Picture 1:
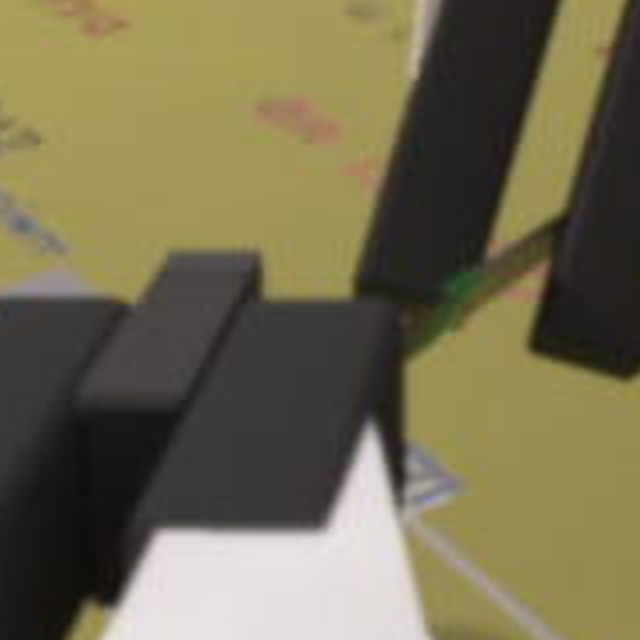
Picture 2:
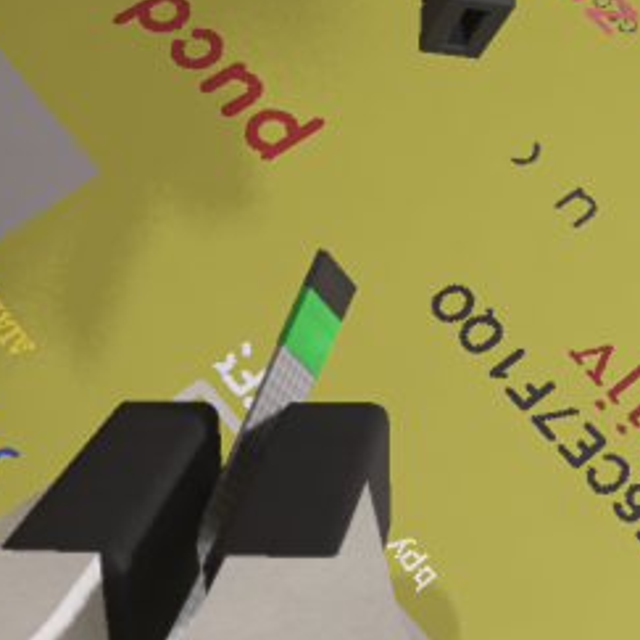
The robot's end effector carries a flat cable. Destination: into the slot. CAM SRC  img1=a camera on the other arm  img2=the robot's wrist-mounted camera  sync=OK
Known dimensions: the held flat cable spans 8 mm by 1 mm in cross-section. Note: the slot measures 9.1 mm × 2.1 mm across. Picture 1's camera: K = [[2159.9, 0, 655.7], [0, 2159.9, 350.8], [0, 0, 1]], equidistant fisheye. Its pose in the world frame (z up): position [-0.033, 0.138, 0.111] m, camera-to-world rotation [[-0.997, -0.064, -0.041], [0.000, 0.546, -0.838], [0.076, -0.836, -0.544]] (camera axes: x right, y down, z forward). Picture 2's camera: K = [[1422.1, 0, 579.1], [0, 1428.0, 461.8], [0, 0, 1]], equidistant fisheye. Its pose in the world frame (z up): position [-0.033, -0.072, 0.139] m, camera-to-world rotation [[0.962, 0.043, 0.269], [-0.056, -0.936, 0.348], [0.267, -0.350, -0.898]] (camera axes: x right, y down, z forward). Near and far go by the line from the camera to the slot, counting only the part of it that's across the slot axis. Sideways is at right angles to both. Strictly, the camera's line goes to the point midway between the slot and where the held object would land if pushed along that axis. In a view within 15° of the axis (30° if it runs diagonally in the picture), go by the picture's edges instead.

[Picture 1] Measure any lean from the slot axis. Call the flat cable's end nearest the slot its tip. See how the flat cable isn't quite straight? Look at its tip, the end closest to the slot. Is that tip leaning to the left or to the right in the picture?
Left
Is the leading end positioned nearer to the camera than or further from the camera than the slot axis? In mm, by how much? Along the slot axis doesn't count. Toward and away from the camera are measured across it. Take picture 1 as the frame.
3.6 mm further
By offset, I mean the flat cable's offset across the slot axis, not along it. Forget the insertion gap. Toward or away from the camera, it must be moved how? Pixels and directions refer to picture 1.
Toward the camera
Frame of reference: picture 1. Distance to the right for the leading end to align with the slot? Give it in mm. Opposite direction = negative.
-12.2
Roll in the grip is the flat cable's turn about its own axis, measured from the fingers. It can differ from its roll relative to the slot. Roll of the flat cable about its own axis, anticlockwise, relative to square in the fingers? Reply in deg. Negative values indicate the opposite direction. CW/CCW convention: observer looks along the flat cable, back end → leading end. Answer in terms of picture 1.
16
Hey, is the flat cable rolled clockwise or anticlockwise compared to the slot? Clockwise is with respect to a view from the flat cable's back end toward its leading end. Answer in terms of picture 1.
Anticlockwise
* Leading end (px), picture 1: (398, 343)
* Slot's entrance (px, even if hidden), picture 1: (221, 342)
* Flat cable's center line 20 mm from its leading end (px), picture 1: (500, 273)
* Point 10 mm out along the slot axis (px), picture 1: (244, 297)
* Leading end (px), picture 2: (338, 268)
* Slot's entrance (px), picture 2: (465, 29)
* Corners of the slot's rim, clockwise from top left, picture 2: (466, 9), (488, 12), (463, 48), (443, 46)
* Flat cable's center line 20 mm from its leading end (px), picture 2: (255, 456)
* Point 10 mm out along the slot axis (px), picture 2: (461, 124)
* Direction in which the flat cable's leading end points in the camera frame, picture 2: [0.35, -0.91, 0.24]
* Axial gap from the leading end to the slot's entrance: 23.0 mm
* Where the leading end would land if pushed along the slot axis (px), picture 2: (350, 49)
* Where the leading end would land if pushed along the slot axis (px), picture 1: (367, 452)
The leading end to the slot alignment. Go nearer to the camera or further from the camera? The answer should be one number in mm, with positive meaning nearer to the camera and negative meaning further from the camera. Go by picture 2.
5.9
